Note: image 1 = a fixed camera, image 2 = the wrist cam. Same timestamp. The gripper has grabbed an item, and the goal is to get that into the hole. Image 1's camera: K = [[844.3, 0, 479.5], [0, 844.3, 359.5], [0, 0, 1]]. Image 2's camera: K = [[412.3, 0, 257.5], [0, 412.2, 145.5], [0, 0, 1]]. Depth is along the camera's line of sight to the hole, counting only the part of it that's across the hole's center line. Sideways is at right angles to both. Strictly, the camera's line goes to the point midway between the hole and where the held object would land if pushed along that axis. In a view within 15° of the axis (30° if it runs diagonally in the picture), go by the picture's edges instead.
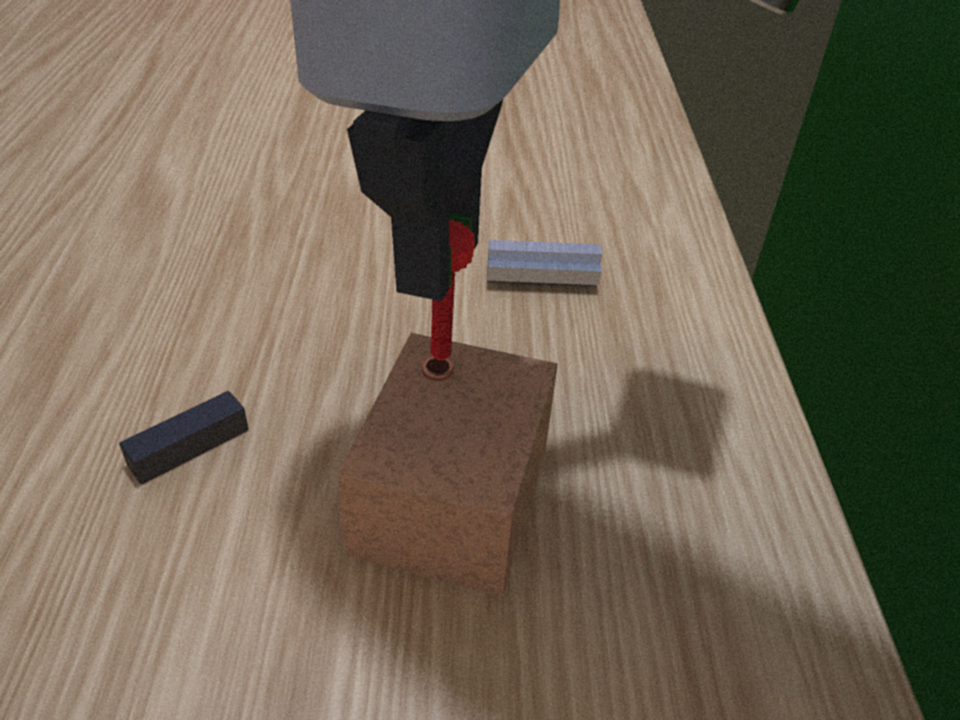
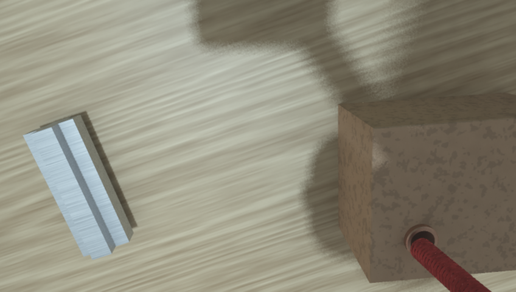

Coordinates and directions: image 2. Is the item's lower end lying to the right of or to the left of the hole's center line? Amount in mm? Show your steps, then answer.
Leading end at (420, 248), hole at (422, 242)
Gap along the axis ≈ 4.2 mm
Pushed straight in, it lands at (415, 242)
Its miss has a component of 5.7 px left
Scale that way ≈ 2.83 px/mm
Offset = 5.7 / 2.83 = 2.0 mm
Answer: left, 2.0 mm

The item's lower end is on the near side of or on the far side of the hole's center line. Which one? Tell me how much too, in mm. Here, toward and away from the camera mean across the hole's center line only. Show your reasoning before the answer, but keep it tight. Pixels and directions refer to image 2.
Image 2: leading end at (420, 248), hole at (422, 242)
Image 1: leading end at (440, 352), hole at (437, 365)
Let g be the gap along the axis, d the offset away from image 2's camera, and s the offset to the right in image 2
s ≈ -2.0 mm
In image 2 it looks 0.9 mm out along the axis: 0.61 g + 0.79 d + 0.01 s = 0.9
In image 1 it looks 4.8 mm out along the axis: 0.73 g - 0.26 d - 0.63 s = 4.8
Solving: g = 4.1 mm, d = -2.0 mm
Answer: near side, 2.0 mm

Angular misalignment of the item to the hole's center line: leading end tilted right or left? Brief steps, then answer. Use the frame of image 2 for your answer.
Leading end at (420, 248)
20 mm back along its center line: (455, 278)
If it were straight, that would be at (449, 281)
The difference has a component of 6.2 px right
At about 3.37 px/mm, that's 6.2 / 3.37 = 1.8 mm
Its back end leans asin(1.8 / 20) = 5° that way, so its leading end points left
Answer: left
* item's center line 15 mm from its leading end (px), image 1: (442, 324)
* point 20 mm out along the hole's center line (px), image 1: (438, 325)
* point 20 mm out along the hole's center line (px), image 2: (451, 273)
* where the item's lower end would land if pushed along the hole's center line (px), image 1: (440, 361)
